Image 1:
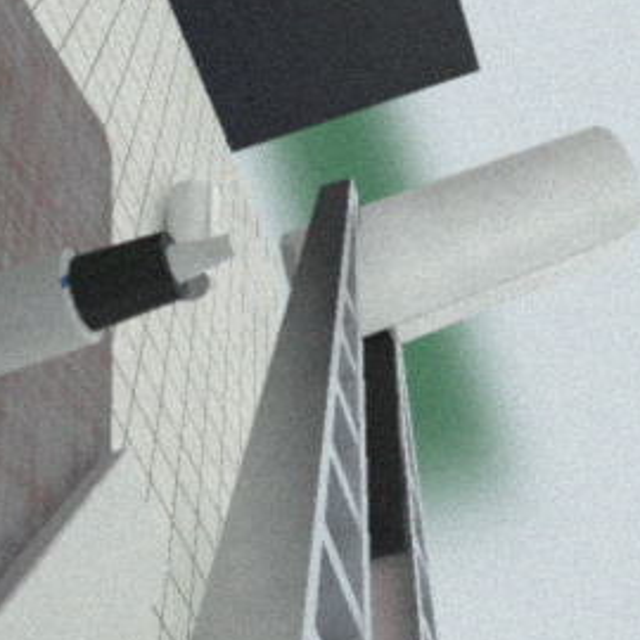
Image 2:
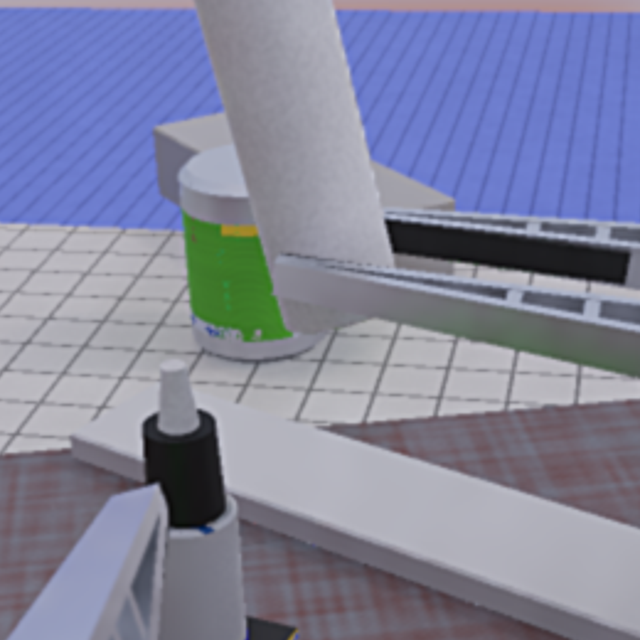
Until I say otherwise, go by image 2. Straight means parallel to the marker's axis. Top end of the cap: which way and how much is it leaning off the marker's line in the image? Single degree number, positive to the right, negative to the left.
-12.5°

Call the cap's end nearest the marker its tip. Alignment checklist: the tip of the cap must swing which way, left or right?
left

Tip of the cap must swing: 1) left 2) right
1

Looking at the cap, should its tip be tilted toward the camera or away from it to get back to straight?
away

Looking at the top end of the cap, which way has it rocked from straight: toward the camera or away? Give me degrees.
Away from the camera, 11.2°

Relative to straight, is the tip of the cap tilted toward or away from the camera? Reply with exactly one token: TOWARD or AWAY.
TOWARD

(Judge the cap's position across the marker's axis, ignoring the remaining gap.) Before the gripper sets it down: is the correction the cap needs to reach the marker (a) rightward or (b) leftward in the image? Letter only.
b

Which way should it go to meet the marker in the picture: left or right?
Left

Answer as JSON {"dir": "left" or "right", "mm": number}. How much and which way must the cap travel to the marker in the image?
{"dir": "left", "mm": 24}

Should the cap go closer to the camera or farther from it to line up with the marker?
Farther

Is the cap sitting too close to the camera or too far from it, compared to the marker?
Too close

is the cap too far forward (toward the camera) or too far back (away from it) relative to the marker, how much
too far forward, 10 mm
